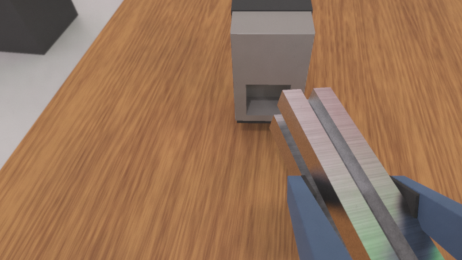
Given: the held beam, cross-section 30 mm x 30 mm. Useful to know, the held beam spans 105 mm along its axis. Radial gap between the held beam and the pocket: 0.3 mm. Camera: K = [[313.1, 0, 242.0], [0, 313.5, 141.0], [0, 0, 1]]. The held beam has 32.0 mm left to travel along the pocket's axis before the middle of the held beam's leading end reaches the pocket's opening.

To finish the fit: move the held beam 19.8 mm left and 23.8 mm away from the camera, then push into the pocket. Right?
Not yet. Tilt the held beam's back end 18° left and 3° towards the camera, pivoting on its leading end. Twist it 11° counterclockwise, as seen from its back end. Then make that move, and slide it straight in.

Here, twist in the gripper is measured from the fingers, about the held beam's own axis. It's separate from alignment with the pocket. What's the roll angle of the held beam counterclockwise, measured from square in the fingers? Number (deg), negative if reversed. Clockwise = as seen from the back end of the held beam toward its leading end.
-11
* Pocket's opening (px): (267, 100)
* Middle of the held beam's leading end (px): (298, 108)
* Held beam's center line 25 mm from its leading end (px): (316, 140)
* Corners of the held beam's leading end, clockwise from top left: (282, 90), (330, 87), (312, 123), (269, 127)
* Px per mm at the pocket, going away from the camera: 1.0
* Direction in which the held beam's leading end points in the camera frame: [-0.27, -0.76, 0.59]
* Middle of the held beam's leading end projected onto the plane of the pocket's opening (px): (295, 72)
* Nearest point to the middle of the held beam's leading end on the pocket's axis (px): (268, 135)
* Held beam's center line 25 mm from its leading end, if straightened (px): (302, 141)
